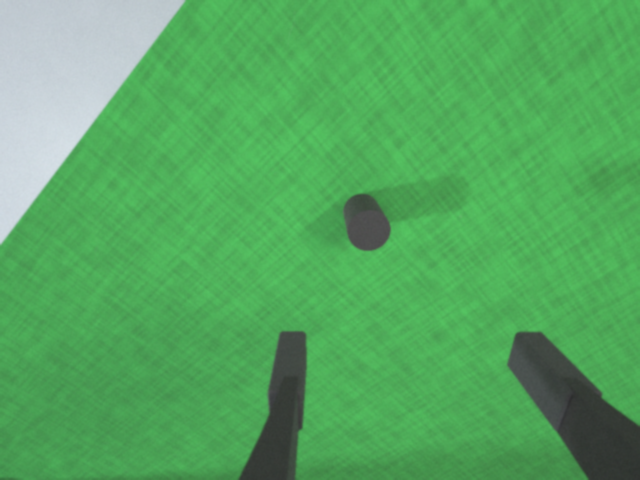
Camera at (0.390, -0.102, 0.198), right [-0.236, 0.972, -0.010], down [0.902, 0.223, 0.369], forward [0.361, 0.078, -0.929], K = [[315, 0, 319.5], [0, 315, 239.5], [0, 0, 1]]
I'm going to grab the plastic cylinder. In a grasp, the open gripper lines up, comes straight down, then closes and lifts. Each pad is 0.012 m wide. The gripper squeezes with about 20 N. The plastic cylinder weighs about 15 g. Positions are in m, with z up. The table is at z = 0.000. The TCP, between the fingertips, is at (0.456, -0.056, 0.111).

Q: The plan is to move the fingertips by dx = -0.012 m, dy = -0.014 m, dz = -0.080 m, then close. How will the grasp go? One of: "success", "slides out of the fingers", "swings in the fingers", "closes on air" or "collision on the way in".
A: success

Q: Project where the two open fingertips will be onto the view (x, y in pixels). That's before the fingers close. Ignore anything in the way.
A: (293, 227) and (417, 227)

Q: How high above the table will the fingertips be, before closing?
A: 0.031 m

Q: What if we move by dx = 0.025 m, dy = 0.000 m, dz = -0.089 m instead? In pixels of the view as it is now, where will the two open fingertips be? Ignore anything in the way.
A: (304, 282) and (414, 282)

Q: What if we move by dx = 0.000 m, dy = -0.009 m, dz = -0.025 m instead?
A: (287, 301) and (455, 301)

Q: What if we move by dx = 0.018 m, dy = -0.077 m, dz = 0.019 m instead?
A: (31, 390) and (269, 390)

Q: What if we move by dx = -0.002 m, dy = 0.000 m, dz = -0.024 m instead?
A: (311, 303) and (480, 303)
